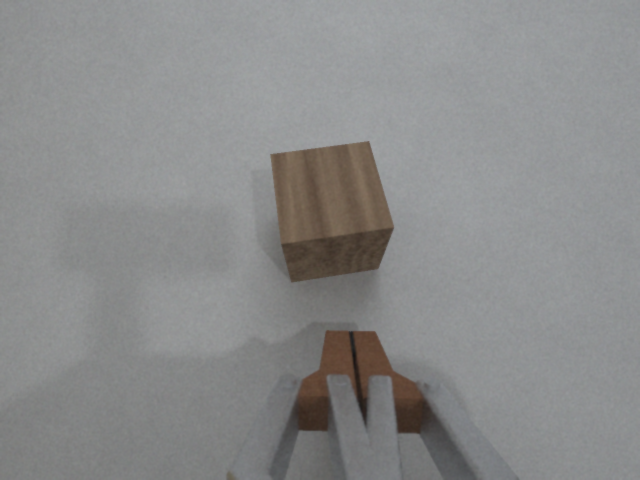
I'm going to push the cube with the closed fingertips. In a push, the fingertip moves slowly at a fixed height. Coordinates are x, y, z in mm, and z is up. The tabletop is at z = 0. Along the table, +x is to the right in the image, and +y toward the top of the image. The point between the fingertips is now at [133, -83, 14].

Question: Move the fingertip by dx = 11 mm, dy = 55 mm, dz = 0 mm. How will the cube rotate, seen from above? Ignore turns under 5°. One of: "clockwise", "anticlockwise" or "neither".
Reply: anticlockwise

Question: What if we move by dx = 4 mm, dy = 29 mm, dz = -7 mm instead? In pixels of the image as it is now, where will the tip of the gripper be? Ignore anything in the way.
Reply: [354, 282]

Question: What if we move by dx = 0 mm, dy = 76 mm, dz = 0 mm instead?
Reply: [344, 189]

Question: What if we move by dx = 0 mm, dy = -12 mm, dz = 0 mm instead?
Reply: [351, 374]
